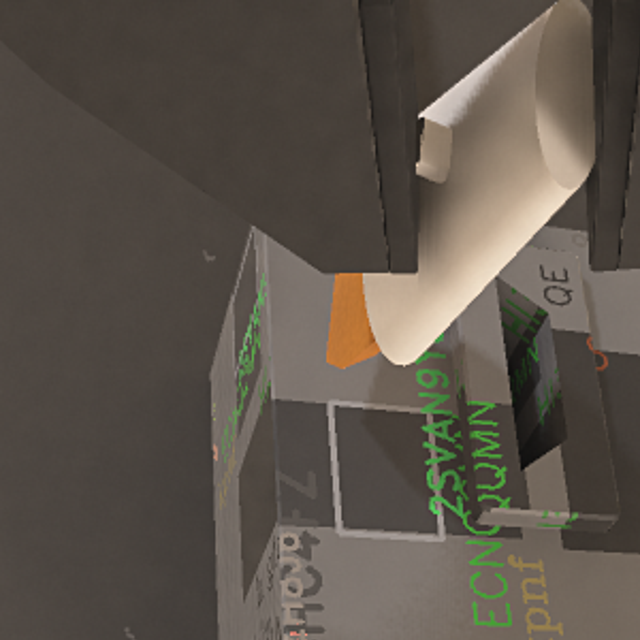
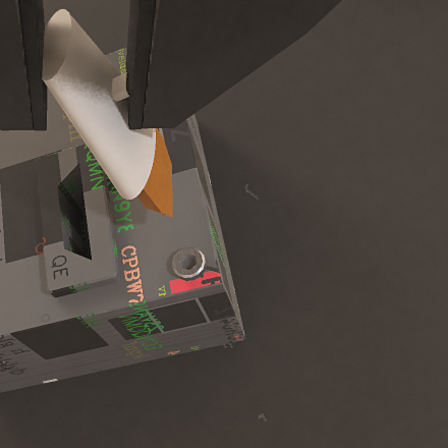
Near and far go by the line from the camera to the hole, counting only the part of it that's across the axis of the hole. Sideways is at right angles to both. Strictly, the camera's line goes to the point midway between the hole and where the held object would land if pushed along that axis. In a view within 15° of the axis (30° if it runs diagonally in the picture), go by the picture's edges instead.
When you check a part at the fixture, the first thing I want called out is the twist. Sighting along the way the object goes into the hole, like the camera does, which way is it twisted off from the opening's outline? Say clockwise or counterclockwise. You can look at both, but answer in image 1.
clockwise

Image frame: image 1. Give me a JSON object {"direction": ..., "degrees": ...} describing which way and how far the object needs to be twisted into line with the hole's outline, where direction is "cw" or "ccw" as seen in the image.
{"direction": "ccw", "degrees": 6}

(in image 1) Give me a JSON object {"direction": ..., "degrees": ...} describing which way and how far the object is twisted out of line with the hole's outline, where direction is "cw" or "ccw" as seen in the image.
{"direction": "cw", "degrees": 6}

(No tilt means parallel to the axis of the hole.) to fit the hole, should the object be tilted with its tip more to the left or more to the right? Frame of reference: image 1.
right

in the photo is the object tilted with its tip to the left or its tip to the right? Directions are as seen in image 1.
left

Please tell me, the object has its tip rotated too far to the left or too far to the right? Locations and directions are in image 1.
Too far to the left.

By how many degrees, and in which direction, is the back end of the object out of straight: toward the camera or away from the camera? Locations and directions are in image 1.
6°, toward the camera

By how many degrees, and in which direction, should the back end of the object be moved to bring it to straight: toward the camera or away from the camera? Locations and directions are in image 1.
6°, away from the camera

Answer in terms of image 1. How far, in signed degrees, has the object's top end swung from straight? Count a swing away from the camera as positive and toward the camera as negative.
-6°

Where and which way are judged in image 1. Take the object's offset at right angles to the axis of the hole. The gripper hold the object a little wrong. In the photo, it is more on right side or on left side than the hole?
Left side

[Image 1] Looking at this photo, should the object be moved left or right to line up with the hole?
It should be moved right.

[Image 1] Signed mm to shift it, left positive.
-20.9 mm
